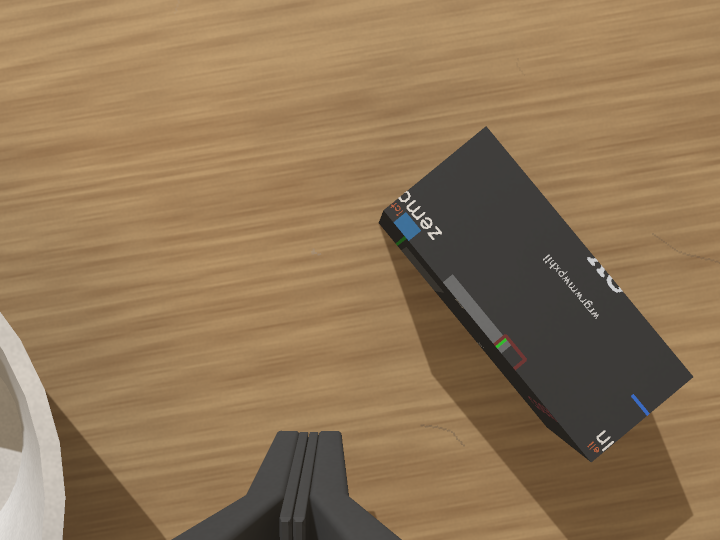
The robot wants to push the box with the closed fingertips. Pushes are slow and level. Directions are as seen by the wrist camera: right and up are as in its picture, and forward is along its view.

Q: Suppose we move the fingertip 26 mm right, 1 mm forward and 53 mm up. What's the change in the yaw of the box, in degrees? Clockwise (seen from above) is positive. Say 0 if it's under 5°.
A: 26

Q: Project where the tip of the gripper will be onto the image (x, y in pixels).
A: (430, 226)

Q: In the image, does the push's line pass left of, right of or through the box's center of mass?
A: Left of it

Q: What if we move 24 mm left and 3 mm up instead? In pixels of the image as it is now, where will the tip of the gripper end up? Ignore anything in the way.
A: (197, 456)

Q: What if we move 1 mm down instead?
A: (309, 473)

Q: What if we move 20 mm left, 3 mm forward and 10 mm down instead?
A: (222, 508)
